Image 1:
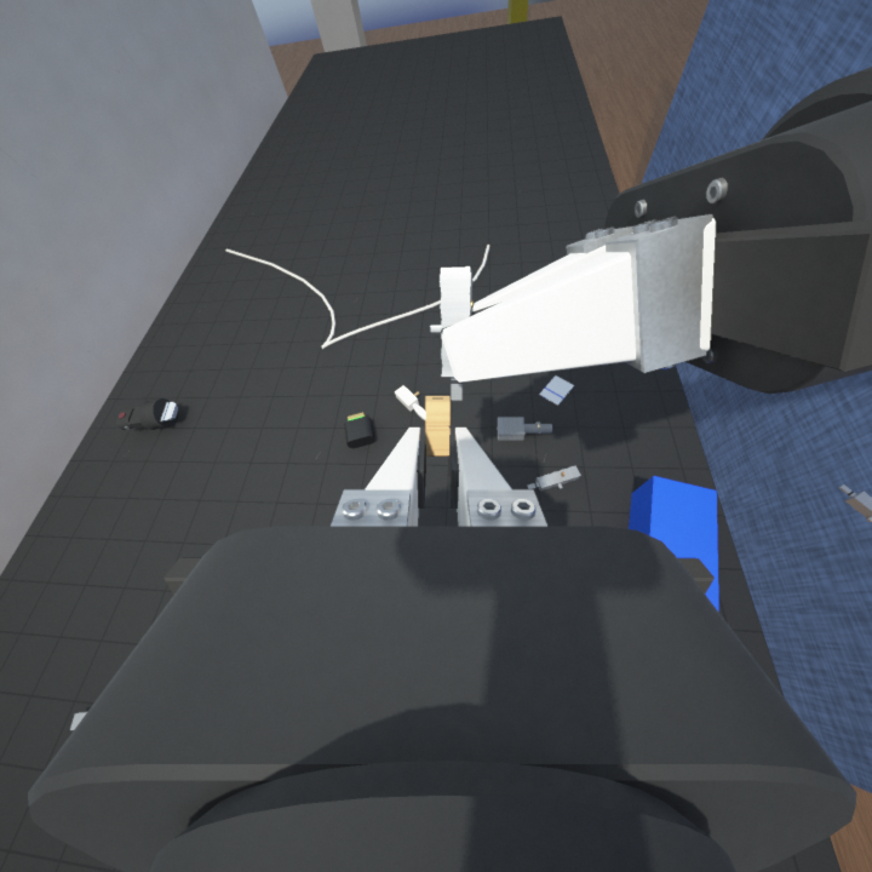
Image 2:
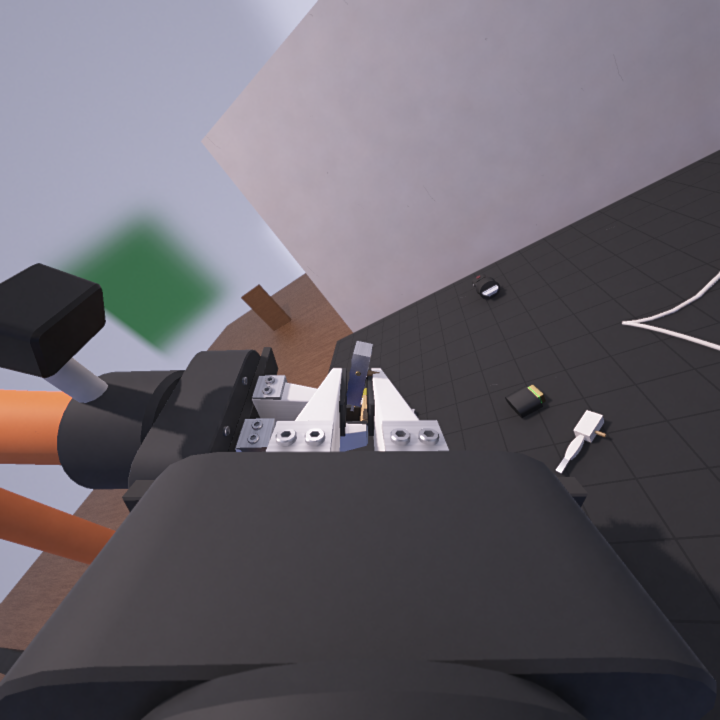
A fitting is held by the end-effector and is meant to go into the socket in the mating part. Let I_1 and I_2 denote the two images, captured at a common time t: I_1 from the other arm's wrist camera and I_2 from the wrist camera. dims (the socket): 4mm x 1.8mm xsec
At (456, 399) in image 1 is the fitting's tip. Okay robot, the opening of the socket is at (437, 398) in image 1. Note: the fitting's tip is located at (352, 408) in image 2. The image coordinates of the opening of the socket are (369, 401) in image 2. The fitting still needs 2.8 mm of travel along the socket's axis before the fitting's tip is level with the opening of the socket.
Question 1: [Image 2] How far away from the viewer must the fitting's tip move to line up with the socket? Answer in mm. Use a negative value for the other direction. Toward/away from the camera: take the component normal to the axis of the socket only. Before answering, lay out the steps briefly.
Image 2: tip at (352, 408), socket at (369, 401)
Image 1: tip at (456, 399), socket at (437, 398)
Let g be the gap along the axis, d the offset away from image 2's camera, and s the offset to the right in image 2
s ≈ -8.8 mm
In image 2 it looks -4.7 mm out along the axis: 0.61 g + 0.79 d + 0.04 s = -4.7
In image 1 it looks -0.3 mm out along the axis: 0.95 g + 0.03 d + 0.31 s = -0.3
Solving: g = 2.8 mm, d = -7.7 mm
=> +7.7

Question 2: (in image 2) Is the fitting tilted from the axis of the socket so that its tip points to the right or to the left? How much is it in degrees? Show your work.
Tip at (352, 408)
30 mm back along its center line: (359, 368)
If it were straight, that would be at (355, 369)
The difference has a component of 4.0 px to the right
At about 2.2 px/mm, that's 4.0 / 2.2 = 1.8 mm
Its back end leans asin(1.8 / 30) = 3° that way, so its tip points to the left
=> 3° left

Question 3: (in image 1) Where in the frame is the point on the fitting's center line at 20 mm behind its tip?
(456, 341)

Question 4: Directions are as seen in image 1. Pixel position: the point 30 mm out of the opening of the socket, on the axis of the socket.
(437, 316)

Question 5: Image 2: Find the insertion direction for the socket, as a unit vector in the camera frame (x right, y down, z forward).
[-0.07, 0.71, 0.70]

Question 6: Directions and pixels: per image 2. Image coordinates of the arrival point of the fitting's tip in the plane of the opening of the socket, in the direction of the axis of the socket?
(352, 411)

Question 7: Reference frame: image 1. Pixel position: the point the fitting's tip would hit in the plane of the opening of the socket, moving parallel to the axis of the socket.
(456, 407)
